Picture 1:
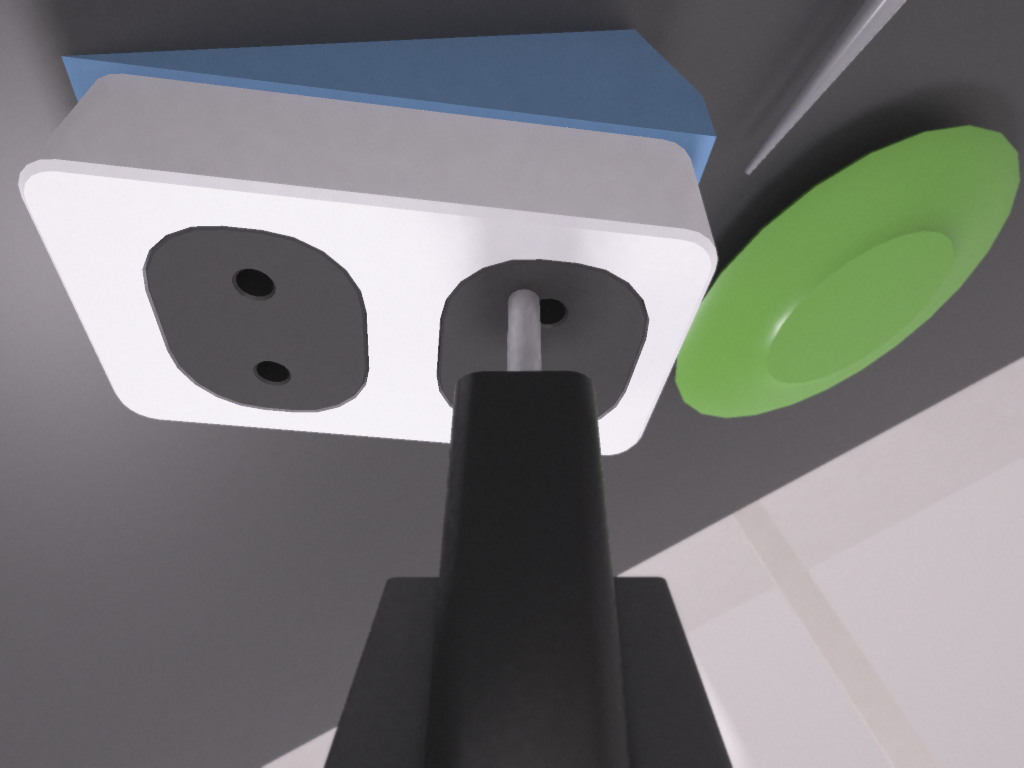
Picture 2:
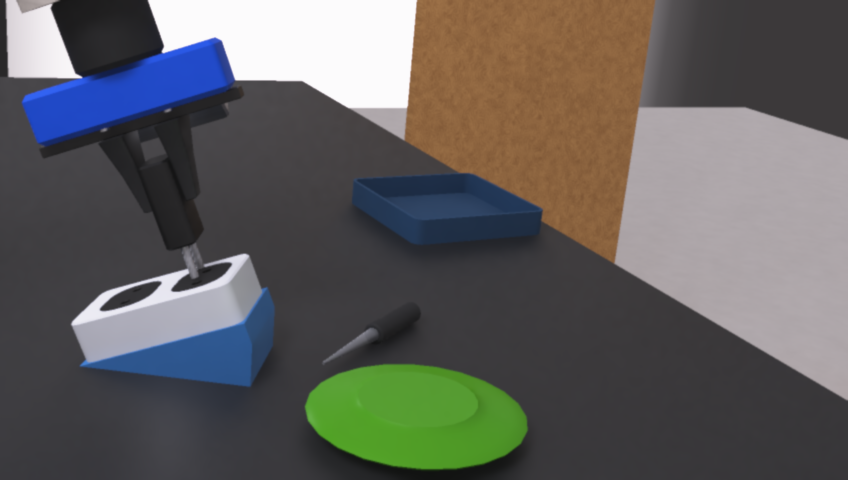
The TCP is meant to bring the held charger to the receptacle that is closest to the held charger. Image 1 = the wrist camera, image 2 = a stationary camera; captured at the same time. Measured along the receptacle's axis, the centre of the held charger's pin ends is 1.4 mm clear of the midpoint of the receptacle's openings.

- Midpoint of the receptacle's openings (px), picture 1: (538, 357)
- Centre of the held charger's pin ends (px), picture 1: (524, 346)
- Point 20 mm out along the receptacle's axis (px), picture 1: (540, 464)
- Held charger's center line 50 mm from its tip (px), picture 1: (526, 690)
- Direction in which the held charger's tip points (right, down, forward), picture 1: [0.01, -0.74, 0.67]
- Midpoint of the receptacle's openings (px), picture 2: (201, 276)
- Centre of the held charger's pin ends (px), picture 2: (198, 273)
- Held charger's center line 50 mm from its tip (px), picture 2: (166, 186)
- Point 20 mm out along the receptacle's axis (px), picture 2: (189, 242)
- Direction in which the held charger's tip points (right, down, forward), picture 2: [0.28, 0.93, 0.25]
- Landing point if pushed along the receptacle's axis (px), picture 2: (199, 275)
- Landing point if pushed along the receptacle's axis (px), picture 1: (524, 340)

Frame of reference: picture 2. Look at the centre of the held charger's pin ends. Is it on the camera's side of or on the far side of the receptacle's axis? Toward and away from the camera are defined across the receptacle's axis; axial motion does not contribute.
Far side

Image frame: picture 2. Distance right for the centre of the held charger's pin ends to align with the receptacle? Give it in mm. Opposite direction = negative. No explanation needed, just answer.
1.2

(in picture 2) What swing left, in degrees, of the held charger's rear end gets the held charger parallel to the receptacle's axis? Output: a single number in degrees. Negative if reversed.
1

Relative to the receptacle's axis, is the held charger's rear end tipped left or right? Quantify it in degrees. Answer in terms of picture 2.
Right, 1 degree

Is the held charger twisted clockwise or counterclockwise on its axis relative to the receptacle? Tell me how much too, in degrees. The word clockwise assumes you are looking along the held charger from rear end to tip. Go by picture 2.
Counterclockwise, 8 degrees

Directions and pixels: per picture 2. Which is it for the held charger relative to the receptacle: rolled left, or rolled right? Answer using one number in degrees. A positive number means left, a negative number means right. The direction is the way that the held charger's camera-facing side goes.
-8

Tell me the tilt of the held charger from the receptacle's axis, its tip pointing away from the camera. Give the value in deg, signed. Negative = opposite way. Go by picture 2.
-1
